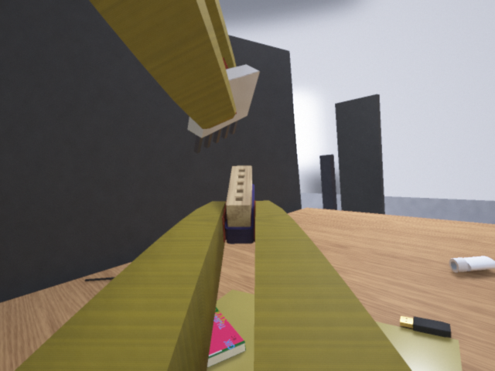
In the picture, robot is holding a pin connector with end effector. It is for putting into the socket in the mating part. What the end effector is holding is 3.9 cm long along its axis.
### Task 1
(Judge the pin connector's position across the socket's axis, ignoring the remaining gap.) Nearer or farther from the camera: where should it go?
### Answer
nearer

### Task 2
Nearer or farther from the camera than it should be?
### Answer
farther

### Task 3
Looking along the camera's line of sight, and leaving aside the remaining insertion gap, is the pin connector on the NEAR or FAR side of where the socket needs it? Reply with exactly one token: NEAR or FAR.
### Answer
FAR

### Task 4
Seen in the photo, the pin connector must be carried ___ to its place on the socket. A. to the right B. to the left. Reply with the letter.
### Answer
A

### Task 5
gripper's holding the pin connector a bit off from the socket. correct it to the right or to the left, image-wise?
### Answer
to the right

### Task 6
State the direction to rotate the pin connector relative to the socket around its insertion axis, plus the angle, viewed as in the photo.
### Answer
counterclockwise, 30.3°

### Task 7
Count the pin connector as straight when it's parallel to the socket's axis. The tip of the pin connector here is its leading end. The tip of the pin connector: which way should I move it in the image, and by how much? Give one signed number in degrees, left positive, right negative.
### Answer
-15.3°

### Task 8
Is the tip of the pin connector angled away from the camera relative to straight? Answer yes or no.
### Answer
yes

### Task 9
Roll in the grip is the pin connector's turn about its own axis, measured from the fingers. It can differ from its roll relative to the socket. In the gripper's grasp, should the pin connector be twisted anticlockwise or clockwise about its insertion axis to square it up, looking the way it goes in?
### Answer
Anticlockwise
